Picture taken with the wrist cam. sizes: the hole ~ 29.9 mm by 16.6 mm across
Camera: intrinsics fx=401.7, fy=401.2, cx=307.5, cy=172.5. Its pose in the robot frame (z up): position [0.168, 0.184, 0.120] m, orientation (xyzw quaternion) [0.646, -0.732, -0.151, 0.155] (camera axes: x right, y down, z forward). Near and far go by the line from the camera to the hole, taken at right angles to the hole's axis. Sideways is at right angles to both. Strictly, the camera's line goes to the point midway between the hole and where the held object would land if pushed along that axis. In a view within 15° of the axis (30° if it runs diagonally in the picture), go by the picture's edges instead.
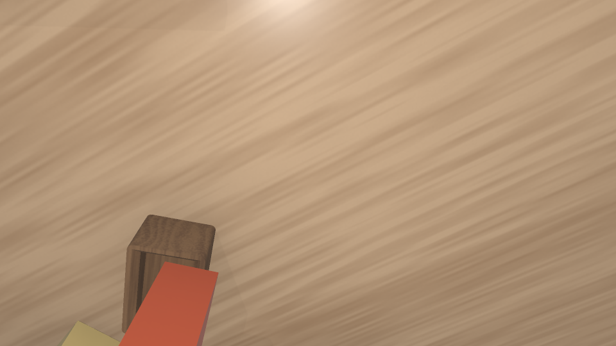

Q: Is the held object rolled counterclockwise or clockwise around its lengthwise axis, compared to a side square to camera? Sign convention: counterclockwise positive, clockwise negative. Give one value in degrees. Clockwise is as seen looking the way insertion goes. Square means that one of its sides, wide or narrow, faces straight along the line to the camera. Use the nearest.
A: 8
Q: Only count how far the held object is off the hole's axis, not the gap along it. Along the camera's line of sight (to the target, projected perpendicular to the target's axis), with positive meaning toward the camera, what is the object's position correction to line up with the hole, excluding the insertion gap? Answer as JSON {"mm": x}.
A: {"mm": -6.1}
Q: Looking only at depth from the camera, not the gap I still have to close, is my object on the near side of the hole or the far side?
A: It's on the near side.
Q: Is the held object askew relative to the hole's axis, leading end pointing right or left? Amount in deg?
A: right, 2°
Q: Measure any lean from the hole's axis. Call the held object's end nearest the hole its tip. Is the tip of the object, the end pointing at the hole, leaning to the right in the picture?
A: Yes
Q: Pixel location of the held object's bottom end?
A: (184, 306)
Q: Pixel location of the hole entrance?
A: (161, 297)
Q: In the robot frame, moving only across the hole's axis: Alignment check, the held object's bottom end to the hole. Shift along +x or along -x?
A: -x
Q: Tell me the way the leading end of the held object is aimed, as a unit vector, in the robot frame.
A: [-0.10, 0.02, -1.00]
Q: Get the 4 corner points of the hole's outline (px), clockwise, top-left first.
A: (138, 255), (193, 264), (182, 334), (132, 327)
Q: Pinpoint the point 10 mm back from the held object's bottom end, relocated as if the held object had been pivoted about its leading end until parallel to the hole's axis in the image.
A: (175, 332)
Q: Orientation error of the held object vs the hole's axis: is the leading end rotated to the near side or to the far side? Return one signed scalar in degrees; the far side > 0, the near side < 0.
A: 5
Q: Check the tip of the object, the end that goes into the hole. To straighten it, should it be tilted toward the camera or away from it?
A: Toward the camera
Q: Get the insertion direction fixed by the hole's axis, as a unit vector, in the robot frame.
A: [0.00, 0.00, -1.00]
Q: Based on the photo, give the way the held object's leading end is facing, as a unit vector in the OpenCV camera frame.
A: [-0.04, -0.33, 0.94]
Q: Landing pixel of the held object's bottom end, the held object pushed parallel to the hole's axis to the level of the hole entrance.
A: (189, 290)
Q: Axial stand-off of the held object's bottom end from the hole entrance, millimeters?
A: 7.2 mm
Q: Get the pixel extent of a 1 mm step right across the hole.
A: 3.2
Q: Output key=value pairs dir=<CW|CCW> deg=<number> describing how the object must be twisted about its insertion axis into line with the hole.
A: dir=CCW deg=2
